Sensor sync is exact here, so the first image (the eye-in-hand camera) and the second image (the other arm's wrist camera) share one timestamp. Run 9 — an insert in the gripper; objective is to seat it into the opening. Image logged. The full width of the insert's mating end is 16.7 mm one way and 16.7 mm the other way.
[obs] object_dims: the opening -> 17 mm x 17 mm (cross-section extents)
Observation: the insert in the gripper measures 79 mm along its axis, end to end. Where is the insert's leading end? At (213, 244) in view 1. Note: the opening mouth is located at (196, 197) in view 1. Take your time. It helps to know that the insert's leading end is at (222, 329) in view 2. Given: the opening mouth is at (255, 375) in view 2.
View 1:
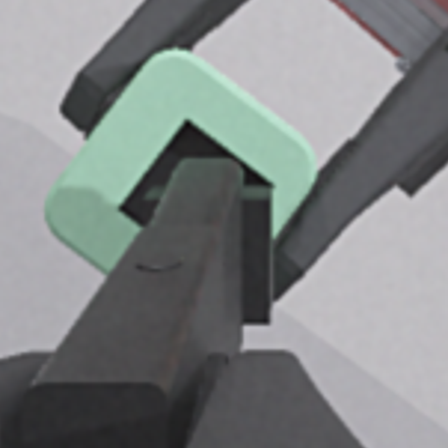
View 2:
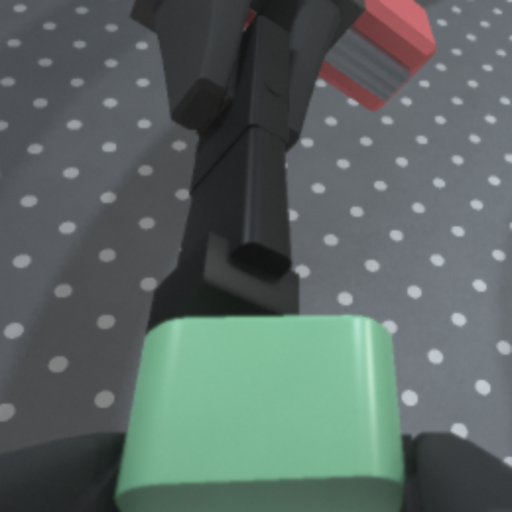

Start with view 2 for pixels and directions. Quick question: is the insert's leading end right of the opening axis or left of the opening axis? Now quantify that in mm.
left, 5.3 mm
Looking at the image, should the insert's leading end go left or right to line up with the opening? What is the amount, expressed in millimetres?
right, 5.3 mm
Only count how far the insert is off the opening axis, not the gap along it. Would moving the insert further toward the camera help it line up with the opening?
Yes
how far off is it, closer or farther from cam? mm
farther, 3.4 mm
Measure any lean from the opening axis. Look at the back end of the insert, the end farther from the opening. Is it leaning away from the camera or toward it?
Away
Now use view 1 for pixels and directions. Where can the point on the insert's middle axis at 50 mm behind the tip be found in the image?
(162, 382)
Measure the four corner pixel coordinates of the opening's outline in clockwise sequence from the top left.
(186, 116), (276, 185), (207, 278), (116, 209)
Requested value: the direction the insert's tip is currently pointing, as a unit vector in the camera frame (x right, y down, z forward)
[-0.02, -0.01, 1.00]
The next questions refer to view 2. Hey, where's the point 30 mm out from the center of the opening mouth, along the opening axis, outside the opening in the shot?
(265, 213)
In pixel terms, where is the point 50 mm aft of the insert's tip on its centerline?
(241, 131)
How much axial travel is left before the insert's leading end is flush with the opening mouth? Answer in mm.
9.2 mm
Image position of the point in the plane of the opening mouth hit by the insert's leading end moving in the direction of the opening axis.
(216, 385)
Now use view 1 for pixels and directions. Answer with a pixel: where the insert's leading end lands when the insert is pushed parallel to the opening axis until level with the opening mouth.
(215, 235)
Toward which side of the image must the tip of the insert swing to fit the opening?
Left
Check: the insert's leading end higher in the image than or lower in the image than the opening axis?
lower
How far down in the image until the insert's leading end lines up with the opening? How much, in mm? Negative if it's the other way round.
-5.6
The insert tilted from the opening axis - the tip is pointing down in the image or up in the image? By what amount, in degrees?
up, 5.4 degrees
